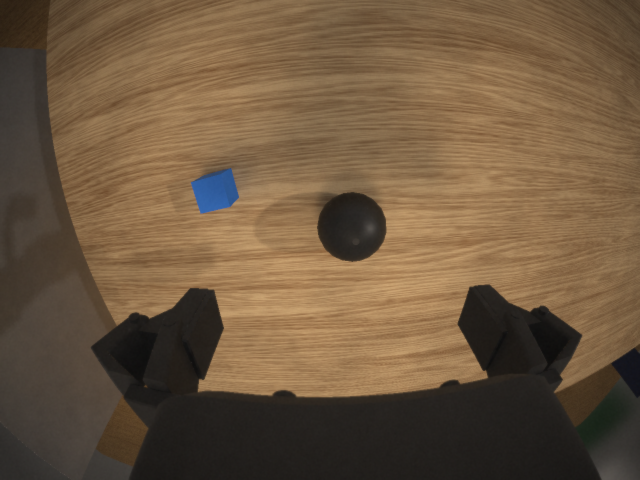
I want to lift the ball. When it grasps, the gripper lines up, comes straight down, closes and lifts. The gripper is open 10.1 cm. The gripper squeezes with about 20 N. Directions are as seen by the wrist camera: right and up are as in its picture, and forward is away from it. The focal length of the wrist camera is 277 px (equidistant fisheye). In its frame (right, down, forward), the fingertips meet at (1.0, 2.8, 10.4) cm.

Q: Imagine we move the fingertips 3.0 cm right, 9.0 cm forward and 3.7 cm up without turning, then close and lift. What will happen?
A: It's held firmly, and lifts cleanly.
